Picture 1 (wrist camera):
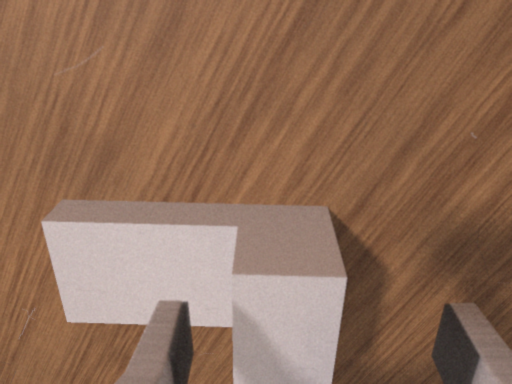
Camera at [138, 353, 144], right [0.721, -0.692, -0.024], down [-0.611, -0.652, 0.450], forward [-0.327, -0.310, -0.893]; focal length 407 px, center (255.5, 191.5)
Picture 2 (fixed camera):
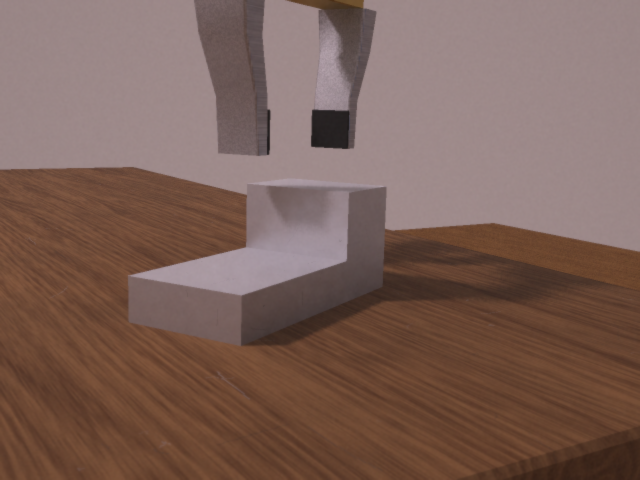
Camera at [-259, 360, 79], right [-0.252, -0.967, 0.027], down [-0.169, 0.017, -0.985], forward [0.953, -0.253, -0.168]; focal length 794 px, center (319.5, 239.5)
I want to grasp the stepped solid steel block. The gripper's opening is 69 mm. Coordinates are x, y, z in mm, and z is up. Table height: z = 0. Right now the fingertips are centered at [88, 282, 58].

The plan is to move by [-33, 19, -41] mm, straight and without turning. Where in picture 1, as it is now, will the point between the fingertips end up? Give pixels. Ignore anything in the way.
[205, 265]

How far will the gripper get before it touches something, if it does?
About 37 mm

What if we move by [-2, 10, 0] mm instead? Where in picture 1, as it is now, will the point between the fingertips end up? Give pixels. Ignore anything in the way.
[283, 312]

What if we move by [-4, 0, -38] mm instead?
[295, 256]

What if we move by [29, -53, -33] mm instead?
[458, 300]

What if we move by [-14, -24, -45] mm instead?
[314, 296]

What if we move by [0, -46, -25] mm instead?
[387, 347]

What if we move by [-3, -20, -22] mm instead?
[336, 318]

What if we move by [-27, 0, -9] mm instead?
[246, 349]

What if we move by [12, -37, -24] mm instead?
[400, 317]
